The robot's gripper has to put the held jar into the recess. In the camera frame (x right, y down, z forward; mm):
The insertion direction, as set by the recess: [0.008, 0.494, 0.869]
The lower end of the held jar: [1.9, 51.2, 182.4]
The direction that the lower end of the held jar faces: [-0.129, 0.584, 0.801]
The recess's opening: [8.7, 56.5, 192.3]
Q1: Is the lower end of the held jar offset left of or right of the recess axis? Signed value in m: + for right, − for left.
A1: -0.007
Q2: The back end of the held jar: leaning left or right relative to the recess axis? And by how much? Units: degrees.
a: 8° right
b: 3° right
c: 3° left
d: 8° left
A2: a
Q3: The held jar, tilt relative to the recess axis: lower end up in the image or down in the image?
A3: down
